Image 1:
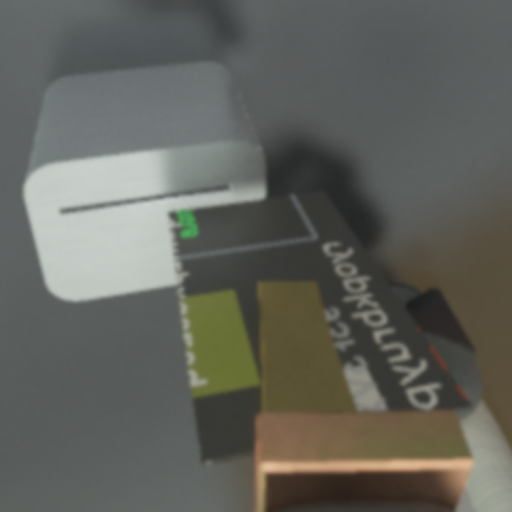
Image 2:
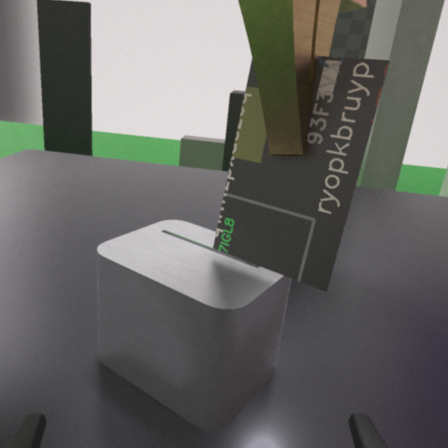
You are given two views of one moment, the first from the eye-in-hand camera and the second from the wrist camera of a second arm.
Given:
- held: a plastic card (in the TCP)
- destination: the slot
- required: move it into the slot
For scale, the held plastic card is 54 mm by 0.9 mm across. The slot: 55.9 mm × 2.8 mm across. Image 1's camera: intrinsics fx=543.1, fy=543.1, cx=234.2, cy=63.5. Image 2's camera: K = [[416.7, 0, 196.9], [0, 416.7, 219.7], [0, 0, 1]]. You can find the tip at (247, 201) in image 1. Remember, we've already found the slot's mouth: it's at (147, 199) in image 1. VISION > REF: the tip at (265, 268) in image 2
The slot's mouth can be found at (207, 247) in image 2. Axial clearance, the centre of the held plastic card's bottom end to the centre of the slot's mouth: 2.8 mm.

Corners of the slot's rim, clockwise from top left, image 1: (59, 209), (230, 184), (231, 190), (60, 215)
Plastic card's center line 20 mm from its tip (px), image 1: (261, 235)
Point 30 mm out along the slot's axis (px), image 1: (153, 270)
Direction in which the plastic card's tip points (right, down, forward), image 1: [-0.19, -0.28, 0.94]
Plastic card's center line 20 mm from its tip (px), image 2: (275, 222)
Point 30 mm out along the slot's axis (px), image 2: (212, 186)
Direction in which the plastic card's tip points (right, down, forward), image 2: [-0.19, 0.96, 0.21]
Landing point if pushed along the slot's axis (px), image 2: (264, 274)
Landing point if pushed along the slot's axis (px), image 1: (245, 195)

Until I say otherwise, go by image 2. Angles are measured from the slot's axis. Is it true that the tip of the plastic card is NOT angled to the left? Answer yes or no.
no

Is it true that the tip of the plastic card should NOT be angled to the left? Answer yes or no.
yes

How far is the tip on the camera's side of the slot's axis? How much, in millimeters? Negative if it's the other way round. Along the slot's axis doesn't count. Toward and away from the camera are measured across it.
20

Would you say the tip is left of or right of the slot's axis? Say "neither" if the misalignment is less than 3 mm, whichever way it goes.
Right

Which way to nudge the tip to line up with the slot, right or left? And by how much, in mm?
27 mm left

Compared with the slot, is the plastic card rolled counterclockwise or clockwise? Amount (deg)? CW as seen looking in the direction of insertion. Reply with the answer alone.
1° clockwise

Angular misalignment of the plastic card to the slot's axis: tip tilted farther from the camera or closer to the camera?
Closer
